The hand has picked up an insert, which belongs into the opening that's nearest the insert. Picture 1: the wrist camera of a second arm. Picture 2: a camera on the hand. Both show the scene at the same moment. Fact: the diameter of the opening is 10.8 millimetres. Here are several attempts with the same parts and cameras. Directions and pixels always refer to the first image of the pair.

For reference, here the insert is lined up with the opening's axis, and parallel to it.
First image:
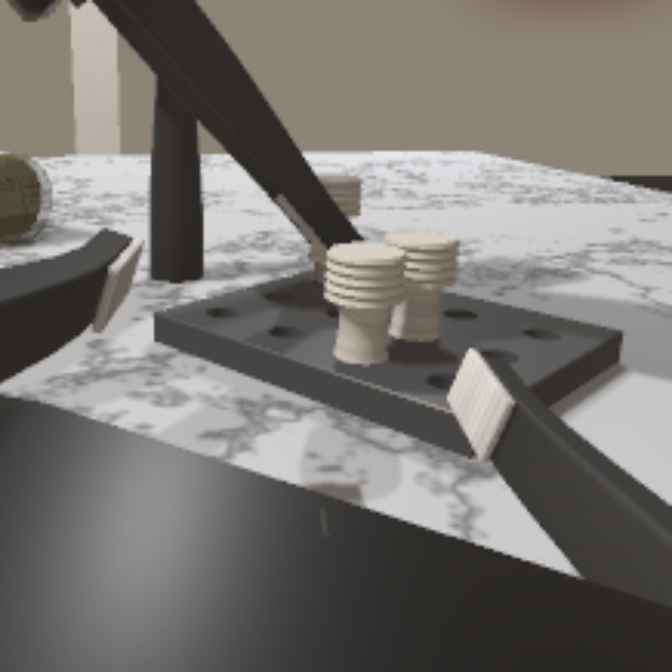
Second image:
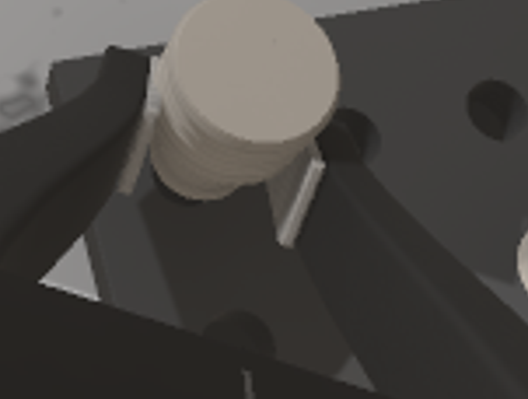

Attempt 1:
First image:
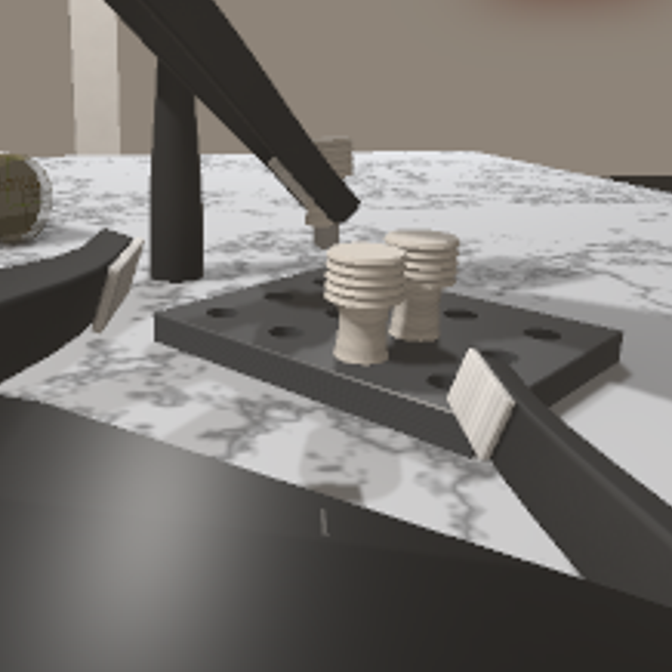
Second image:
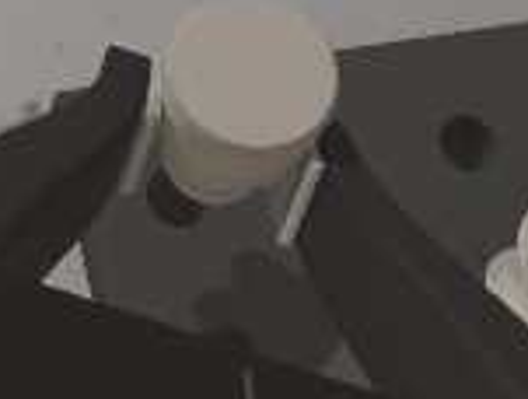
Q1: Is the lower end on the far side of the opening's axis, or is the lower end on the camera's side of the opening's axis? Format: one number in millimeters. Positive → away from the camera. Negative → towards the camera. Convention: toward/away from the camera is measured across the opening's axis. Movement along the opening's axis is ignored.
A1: -1.6
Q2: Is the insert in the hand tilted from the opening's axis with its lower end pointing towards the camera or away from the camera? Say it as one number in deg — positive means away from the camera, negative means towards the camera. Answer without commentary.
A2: -3
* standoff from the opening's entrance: 13.3 mm

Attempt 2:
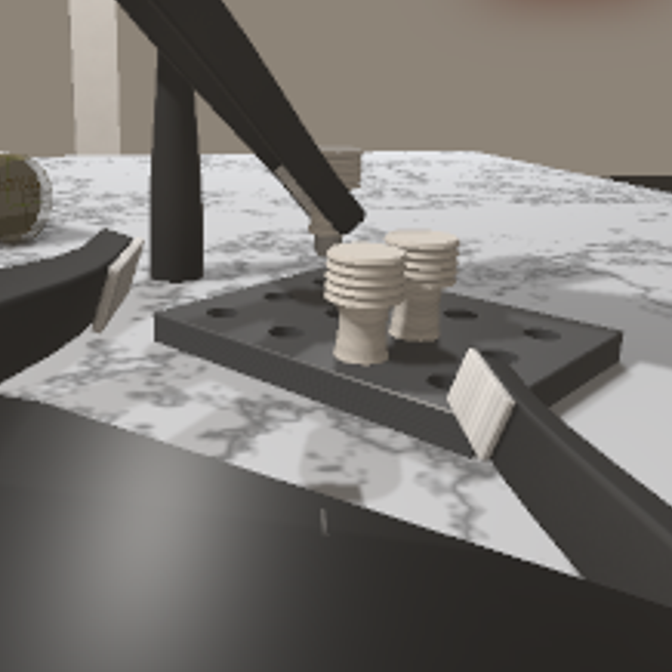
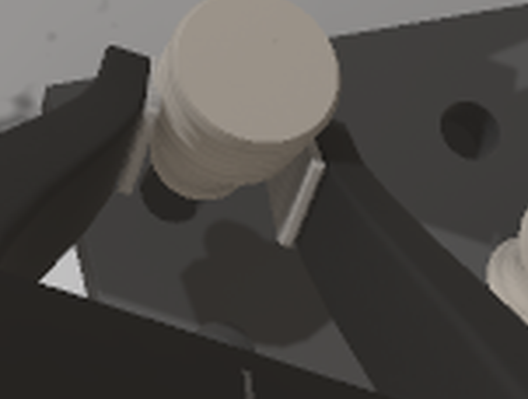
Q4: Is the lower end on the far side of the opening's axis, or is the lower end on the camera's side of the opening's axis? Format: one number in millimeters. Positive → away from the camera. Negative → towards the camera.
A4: -0.1
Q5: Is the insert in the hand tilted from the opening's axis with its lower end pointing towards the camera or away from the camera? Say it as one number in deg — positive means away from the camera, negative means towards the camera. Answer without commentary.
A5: 0
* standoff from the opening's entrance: 9.9 mm
